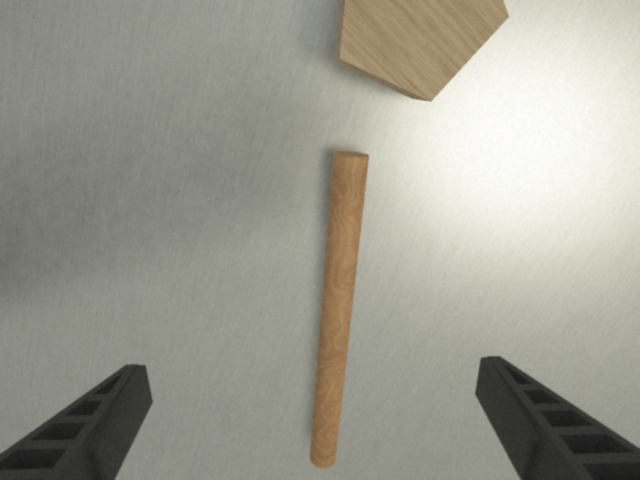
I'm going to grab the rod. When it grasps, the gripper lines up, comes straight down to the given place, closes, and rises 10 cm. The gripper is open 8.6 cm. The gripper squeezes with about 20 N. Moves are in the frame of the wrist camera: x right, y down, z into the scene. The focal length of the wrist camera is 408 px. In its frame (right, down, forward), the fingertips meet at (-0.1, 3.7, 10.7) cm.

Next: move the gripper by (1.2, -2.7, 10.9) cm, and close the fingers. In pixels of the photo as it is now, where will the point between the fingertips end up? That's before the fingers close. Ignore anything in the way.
(339, 258)

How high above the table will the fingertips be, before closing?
1.7 cm

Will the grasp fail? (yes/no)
yes

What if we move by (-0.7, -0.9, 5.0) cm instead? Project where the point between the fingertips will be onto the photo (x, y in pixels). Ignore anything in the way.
(298, 312)

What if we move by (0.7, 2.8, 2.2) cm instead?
(337, 443)

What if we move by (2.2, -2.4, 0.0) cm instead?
(398, 287)

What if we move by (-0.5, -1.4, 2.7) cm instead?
(300, 310)

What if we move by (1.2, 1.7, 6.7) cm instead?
(344, 364)

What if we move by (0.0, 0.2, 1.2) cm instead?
(315, 371)

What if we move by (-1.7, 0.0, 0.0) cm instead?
(250, 377)
